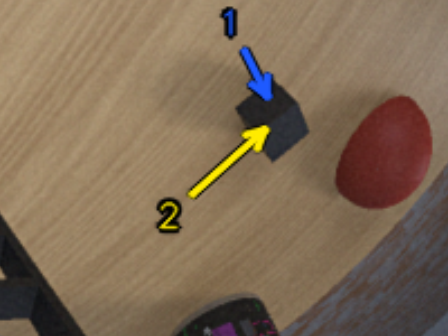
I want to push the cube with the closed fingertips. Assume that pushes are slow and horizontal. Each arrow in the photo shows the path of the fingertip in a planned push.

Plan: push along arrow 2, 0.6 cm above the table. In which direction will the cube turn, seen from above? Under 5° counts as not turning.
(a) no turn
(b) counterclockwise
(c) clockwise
b
